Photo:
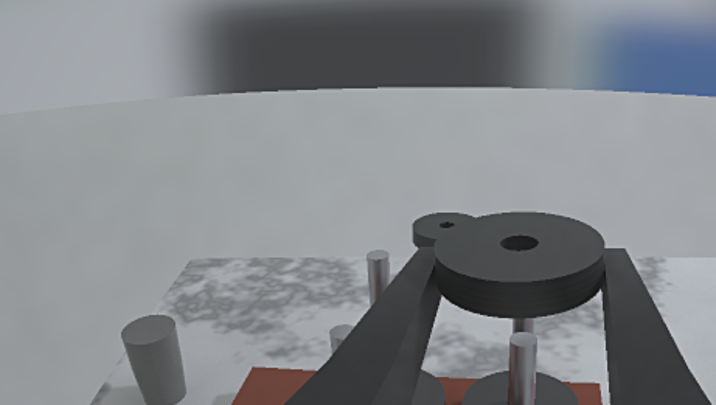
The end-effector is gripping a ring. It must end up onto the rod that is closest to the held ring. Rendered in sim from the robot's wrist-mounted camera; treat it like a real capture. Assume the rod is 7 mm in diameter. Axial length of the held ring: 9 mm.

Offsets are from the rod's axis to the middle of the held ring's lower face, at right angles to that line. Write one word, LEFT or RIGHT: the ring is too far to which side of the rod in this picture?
LEFT
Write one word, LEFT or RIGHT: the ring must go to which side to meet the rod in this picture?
RIGHT
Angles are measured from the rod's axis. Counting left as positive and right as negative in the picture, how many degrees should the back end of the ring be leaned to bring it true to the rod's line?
-3°
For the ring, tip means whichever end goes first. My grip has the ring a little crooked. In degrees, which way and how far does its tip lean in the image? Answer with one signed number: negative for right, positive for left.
-3°
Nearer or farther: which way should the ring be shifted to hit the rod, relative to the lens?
Nearer
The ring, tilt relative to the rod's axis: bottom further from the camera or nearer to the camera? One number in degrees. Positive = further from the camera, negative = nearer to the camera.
0
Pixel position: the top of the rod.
(523, 339)
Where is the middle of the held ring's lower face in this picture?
(520, 277)
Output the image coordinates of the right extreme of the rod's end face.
(537, 339)
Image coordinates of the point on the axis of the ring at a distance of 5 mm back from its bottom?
(519, 258)
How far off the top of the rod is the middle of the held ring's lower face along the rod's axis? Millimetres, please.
16.4 mm
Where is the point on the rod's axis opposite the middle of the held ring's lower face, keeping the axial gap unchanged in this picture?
(525, 280)
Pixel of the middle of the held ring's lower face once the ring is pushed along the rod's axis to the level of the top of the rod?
(518, 335)
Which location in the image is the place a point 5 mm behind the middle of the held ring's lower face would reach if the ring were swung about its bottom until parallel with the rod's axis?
(520, 258)
